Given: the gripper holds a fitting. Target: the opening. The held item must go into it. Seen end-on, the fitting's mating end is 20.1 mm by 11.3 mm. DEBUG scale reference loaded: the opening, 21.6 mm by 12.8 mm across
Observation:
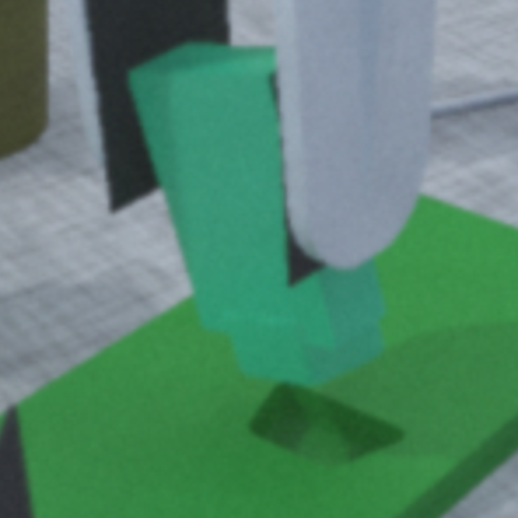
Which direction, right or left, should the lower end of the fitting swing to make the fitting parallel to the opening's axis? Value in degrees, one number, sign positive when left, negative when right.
12
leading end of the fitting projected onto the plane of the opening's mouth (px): [306, 422]
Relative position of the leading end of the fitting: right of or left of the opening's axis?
left
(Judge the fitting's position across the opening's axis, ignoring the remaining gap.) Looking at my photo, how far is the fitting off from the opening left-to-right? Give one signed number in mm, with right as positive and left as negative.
-1.5 mm
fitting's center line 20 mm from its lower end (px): [265, 217]
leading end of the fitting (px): [303, 361]
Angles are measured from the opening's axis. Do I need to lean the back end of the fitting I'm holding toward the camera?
Yes.
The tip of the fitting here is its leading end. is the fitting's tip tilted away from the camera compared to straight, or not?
no
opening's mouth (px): [317, 426]
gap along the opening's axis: 9.6 mm
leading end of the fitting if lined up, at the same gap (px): [315, 366]
